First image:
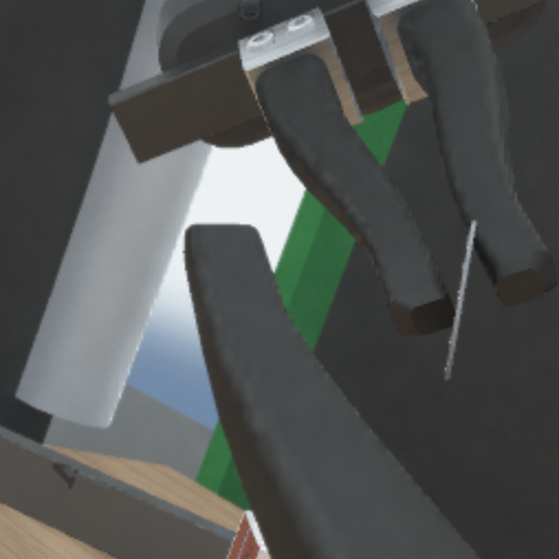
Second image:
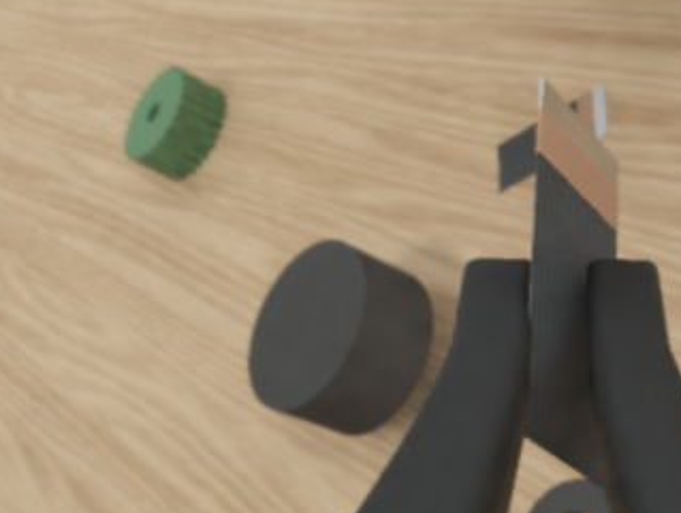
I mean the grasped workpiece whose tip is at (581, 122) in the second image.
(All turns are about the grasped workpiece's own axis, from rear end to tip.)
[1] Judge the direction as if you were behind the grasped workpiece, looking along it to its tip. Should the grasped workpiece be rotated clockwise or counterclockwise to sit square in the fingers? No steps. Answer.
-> Clockwise

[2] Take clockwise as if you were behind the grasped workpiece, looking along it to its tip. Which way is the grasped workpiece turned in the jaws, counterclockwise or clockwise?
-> Counterclockwise
